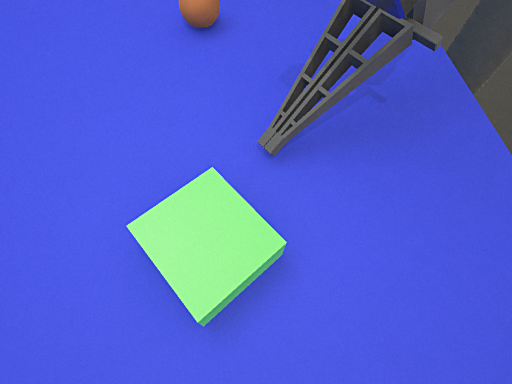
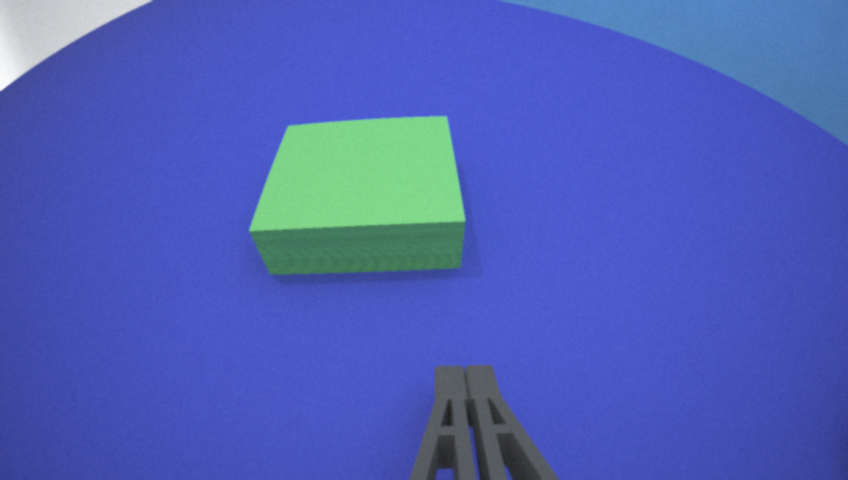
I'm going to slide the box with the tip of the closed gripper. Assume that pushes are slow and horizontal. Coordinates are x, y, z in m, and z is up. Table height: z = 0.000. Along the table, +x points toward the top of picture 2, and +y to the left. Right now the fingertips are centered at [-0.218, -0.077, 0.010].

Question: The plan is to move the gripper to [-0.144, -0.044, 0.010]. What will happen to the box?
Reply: It slides along with almost no turn.

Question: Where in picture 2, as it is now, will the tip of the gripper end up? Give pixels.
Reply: [368, 203]

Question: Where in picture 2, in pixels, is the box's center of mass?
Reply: [363, 187]

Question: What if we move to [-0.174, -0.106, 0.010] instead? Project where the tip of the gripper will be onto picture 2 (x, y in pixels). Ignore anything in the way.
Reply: [535, 259]

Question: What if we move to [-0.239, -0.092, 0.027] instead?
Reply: [536, 433]

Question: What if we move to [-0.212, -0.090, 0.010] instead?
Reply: [505, 358]

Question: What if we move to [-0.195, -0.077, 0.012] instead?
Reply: [460, 310]
